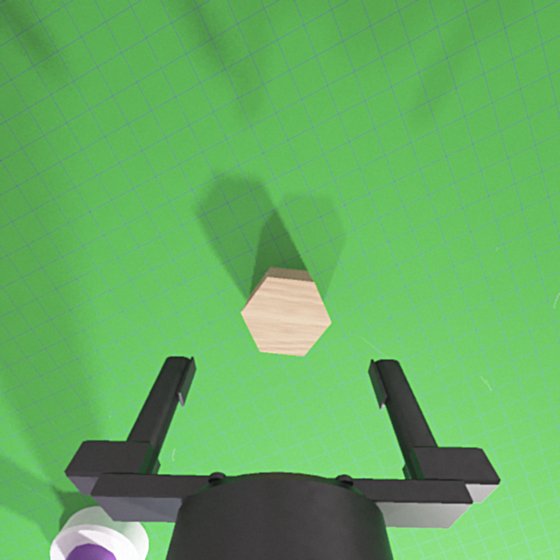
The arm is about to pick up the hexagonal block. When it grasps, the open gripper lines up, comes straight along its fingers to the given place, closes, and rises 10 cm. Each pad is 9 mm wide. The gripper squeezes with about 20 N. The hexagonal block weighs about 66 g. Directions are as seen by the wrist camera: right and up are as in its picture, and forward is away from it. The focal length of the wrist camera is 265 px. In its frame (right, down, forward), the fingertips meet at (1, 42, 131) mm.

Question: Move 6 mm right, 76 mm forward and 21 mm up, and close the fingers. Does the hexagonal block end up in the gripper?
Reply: Yes

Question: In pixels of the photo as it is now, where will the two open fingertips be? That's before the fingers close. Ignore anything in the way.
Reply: (233, 305) and (344, 306)

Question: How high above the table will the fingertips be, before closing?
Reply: 19 mm

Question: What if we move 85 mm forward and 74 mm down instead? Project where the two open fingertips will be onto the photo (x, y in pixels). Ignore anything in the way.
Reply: (228, 420) and (333, 422)

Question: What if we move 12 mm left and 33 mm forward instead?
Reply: (192, 346) and (330, 348)

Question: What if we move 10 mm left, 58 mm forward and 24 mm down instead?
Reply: (207, 370) and (328, 372)
